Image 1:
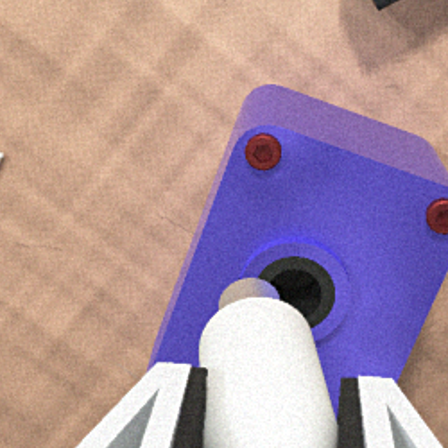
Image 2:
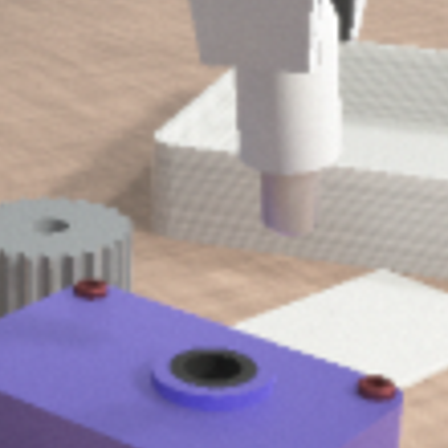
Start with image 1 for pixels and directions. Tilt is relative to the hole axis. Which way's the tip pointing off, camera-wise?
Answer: Toward the camera.

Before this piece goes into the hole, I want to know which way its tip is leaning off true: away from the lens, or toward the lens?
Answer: Toward the lens

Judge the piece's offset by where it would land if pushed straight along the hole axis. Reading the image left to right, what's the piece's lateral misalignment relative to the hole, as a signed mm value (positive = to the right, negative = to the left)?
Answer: -8.0 mm

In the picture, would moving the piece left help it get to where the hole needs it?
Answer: No

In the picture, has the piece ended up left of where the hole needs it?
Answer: Yes

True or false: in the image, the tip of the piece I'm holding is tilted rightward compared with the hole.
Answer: False

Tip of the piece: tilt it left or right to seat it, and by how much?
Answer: Right by 6.9°

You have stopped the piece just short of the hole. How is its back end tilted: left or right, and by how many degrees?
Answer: Right, 6.9°

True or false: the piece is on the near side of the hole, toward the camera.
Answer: True
